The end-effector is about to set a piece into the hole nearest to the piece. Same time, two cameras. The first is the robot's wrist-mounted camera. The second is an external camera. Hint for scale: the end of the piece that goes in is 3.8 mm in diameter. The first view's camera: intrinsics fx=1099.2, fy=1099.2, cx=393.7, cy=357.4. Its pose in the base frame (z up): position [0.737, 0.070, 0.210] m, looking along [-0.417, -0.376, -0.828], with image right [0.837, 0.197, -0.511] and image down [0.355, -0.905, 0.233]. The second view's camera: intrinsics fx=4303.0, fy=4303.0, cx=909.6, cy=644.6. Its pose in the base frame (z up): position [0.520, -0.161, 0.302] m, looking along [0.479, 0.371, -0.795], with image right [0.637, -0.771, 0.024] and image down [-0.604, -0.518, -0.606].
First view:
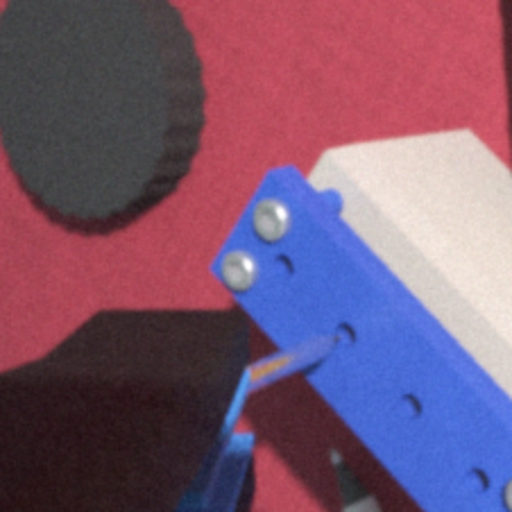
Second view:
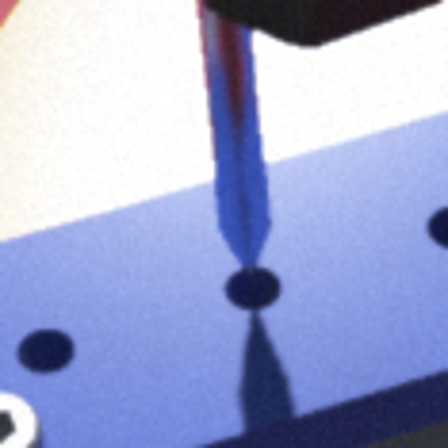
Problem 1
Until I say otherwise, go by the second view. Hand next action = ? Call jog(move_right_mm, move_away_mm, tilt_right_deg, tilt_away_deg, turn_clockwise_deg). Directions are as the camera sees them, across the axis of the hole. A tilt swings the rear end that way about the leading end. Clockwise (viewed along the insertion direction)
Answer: jog(0.1, -0.1, -1, 0, 0)
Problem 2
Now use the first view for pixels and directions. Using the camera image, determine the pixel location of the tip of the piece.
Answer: [339, 337]
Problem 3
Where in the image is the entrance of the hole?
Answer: [345, 335]
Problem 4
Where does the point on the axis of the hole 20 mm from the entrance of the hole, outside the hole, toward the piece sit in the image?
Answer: [265, 371]
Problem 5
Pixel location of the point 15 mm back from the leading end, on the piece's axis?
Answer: [280, 365]
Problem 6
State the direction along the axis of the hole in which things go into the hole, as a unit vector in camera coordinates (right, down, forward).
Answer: [0.55, -0.28, 0.79]
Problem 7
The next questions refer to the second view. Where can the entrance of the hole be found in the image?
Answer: [253, 288]
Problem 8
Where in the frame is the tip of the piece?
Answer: [249, 273]
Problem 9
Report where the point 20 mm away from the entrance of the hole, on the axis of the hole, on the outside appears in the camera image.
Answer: [231, 108]
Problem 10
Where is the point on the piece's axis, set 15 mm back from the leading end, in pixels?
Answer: [236, 140]
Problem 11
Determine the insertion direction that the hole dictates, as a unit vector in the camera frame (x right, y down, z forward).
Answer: [-0.05, 0.55, 0.83]
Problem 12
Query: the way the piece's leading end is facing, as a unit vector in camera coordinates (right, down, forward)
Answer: [-0.07, 0.55, 0.84]
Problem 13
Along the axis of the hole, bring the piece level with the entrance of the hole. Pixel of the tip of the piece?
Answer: [251, 287]
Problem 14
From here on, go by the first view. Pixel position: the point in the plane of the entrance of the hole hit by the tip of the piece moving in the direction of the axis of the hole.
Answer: [345, 334]
